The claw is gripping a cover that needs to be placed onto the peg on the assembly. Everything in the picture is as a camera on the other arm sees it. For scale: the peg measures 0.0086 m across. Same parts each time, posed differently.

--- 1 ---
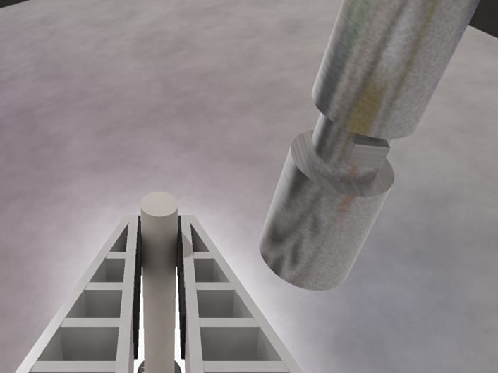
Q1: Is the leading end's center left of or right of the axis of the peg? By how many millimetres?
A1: 31 mm right
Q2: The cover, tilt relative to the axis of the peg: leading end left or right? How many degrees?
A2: 8° left
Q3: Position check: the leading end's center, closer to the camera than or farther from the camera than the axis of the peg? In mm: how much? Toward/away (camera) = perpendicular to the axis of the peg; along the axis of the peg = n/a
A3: 14 mm closer
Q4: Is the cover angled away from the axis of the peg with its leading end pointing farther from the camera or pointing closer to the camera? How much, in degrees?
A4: 2° farther
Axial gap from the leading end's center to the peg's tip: 3 mm

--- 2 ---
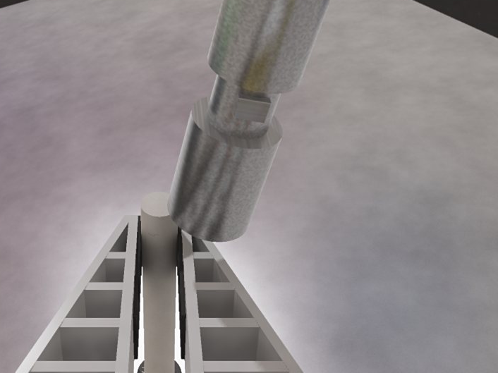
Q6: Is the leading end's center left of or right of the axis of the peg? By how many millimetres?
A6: 11 mm right
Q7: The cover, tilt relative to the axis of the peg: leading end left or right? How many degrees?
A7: 11° left
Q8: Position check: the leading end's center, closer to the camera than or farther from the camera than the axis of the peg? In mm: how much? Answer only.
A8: 6 mm closer
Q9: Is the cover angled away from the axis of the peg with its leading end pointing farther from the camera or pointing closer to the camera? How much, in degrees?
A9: 0°
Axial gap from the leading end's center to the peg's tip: 3 mm

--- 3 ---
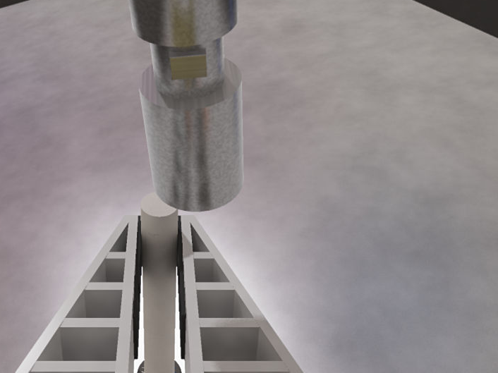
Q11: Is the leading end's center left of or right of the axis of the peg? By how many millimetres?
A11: 8 mm right
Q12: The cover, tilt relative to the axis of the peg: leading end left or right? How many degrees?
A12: 6° right
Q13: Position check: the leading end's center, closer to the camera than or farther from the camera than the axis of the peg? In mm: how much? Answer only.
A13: 9 mm closer
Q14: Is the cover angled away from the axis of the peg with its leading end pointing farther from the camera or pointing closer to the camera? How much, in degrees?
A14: 5° farther
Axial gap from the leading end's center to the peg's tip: 14 mm

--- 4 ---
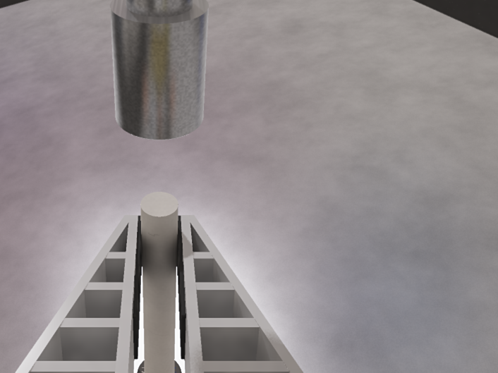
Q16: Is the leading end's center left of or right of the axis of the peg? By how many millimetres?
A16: 0 mm
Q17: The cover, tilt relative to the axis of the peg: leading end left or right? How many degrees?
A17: 0°
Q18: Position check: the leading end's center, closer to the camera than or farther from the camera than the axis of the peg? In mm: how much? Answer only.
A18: 0 mm
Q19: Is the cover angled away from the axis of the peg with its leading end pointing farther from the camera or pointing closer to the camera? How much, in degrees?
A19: 0°
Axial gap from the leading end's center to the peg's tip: 24 mm

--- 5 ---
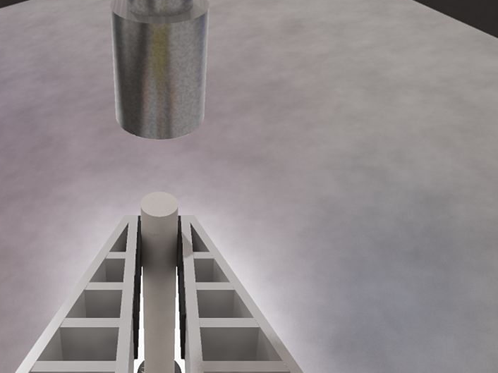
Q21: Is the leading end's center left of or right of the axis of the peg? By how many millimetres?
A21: 0 mm
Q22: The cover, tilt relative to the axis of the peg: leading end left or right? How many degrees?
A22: 0°
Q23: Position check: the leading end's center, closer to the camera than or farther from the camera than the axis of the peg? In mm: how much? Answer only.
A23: 0 mm
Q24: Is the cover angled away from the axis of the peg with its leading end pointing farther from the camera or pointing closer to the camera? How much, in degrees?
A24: 0°
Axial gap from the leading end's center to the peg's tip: 24 mm

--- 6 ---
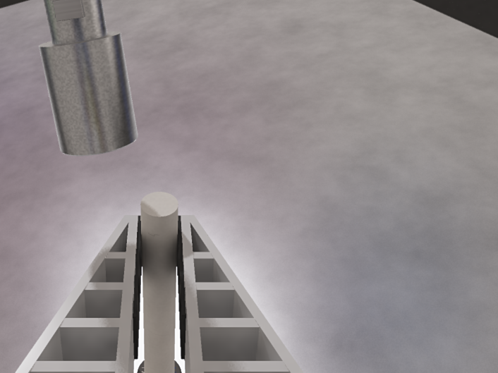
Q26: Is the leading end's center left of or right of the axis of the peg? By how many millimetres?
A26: 13 mm left
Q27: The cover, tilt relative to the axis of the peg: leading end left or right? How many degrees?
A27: 8° right
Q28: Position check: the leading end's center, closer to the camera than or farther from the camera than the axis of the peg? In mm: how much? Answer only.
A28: 9 mm farther
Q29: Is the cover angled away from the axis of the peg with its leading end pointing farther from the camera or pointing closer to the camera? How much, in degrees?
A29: 18° closer
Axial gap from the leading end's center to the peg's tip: 11 mm

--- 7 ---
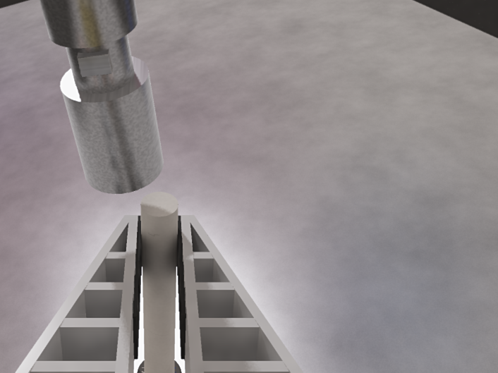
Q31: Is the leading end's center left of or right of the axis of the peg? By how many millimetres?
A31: 8 mm left
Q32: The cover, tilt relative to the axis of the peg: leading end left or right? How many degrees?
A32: 8° right
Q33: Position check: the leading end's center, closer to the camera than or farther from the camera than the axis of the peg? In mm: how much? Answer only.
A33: 4 mm farther
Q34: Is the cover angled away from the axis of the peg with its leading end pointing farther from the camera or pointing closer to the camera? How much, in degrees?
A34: 3° farther
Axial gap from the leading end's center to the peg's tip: 7 mm

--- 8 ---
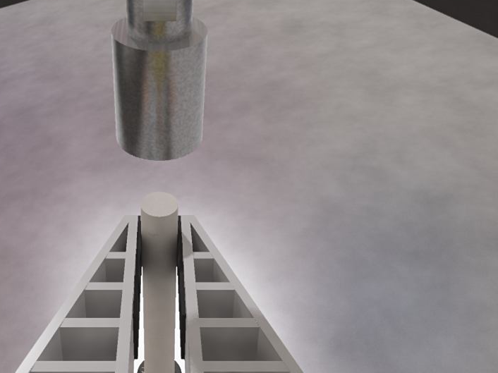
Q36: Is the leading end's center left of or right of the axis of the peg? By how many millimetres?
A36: 0 mm
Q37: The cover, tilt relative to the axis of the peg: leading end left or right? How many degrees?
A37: 0°
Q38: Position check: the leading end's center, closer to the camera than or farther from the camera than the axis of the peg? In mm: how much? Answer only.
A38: 0 mm
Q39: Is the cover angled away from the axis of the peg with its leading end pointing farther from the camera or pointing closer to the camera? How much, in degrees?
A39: 0°
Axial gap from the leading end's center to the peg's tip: 19 mm
